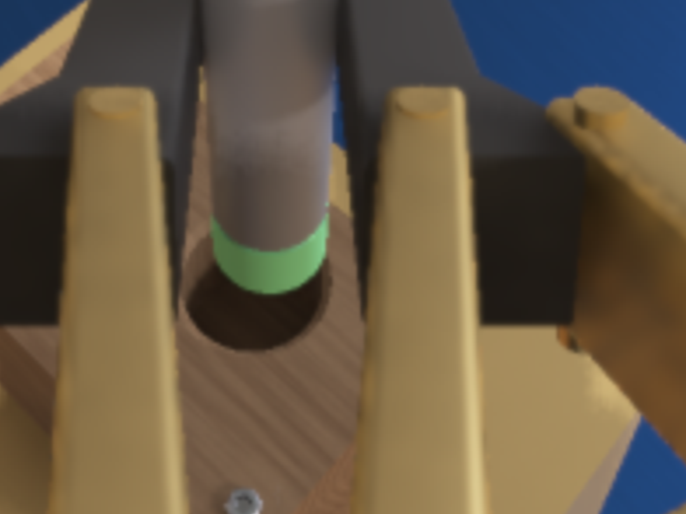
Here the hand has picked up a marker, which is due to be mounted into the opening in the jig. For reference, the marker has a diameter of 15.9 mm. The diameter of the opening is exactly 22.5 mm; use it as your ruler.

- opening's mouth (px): (251, 278)
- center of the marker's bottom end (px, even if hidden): (269, 243)
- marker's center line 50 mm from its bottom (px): (269, 23)
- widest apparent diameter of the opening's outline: 142 px
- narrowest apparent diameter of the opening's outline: 132 px
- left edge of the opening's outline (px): (180, 279)
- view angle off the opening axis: 28°
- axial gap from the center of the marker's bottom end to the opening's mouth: 25 mm
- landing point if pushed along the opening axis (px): (269, 326)
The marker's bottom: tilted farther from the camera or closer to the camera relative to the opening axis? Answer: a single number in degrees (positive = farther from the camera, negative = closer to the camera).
0
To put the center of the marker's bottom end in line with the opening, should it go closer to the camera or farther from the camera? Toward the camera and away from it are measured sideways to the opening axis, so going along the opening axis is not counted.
farther
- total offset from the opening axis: 8 mm
